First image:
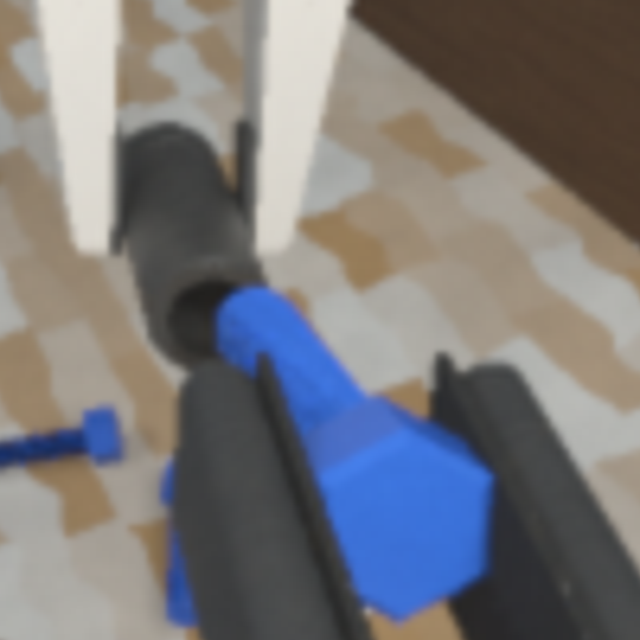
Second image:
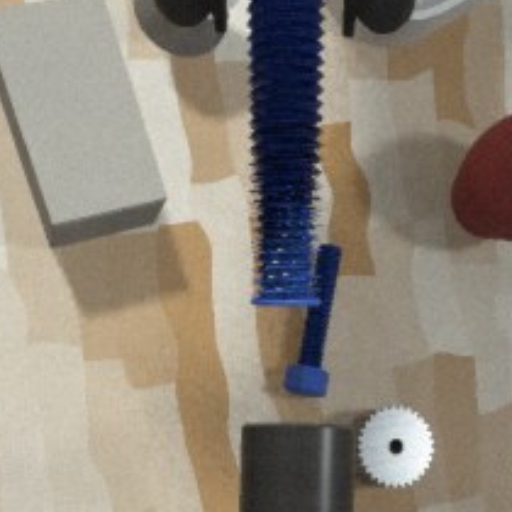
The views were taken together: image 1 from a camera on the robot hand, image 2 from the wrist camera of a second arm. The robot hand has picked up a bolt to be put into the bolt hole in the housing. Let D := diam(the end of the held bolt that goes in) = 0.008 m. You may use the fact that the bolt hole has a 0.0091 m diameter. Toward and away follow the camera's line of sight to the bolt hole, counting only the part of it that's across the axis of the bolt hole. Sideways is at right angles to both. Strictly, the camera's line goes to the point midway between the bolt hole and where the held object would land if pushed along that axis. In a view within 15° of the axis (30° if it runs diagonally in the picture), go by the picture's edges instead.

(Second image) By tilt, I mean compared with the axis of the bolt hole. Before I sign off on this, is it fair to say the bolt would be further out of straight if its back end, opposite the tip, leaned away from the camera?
No

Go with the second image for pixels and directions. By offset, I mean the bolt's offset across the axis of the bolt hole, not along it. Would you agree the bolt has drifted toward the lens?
Yes

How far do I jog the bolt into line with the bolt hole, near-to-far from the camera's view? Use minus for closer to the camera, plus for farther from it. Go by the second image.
+6.5 mm

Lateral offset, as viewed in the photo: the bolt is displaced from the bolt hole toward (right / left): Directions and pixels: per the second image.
Left

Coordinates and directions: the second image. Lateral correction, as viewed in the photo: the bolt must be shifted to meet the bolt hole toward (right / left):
Right
